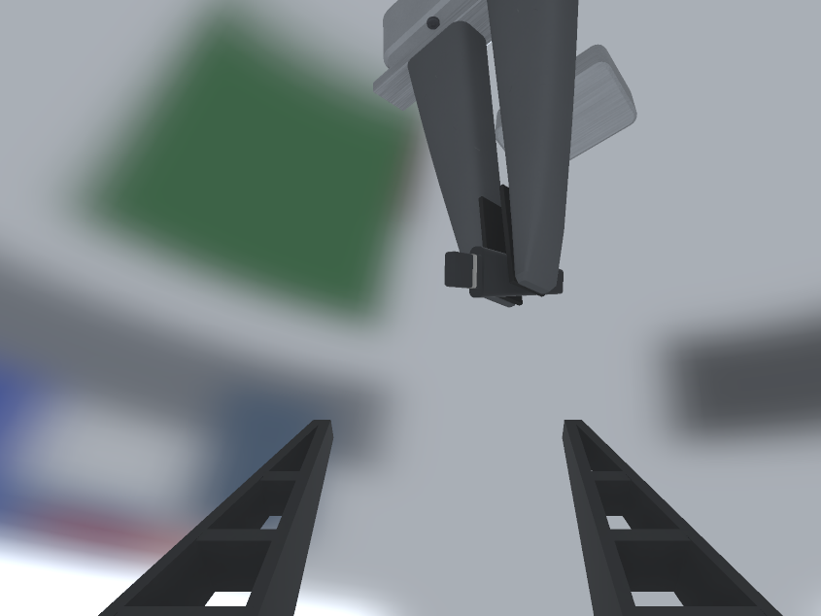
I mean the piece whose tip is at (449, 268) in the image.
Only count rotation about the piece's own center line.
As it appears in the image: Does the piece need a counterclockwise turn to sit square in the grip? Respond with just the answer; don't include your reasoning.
yes
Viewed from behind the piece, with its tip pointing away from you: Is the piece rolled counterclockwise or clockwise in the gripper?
counterclockwise
